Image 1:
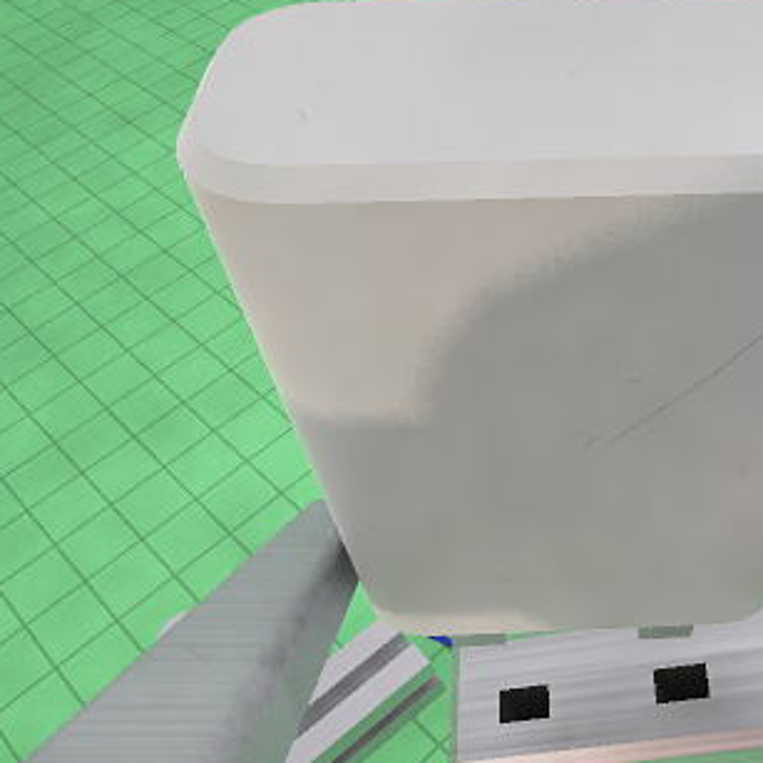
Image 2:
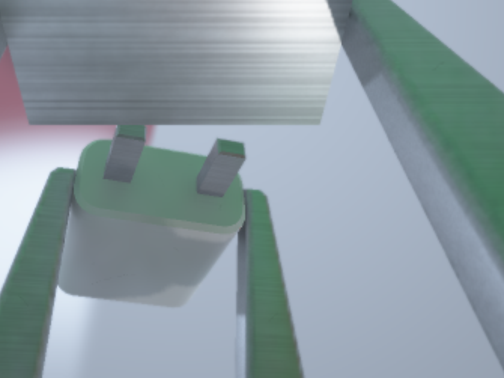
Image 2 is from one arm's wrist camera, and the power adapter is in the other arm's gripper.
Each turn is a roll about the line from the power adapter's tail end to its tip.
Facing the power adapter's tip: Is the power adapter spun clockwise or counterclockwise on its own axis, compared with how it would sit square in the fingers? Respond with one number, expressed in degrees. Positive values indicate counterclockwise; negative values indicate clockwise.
-3
